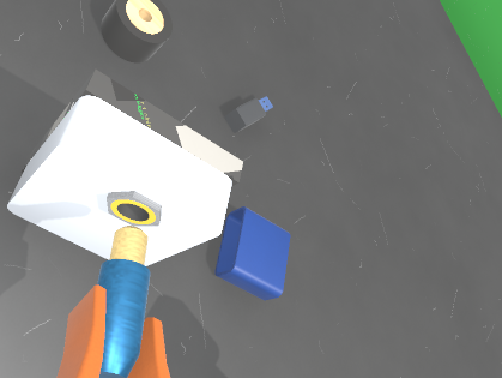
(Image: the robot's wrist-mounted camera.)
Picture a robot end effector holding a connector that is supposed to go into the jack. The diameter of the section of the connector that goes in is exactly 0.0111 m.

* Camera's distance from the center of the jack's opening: 16.8 cm
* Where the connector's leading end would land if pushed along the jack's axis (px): (139, 208)
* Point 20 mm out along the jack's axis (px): (115, 264)
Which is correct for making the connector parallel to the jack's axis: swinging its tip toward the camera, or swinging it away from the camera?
Toward
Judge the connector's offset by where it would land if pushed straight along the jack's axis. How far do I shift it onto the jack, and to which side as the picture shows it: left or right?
2 mm to the left
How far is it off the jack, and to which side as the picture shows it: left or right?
2 mm to the right
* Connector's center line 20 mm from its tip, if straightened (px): (113, 288)
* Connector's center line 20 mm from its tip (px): (122, 288)
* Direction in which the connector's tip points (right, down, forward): [0.12, -0.81, 0.58]
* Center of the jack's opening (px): (133, 212)
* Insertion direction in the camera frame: [0.26, -0.82, 0.51]
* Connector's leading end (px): (131, 231)
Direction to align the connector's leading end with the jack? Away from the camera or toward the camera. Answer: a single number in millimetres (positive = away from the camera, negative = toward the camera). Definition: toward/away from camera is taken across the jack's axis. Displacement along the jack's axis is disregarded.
4
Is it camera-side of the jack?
Yes.
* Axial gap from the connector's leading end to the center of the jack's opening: 9 mm
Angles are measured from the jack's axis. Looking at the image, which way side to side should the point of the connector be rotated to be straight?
Right
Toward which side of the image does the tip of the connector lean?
Left
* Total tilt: 9 degrees
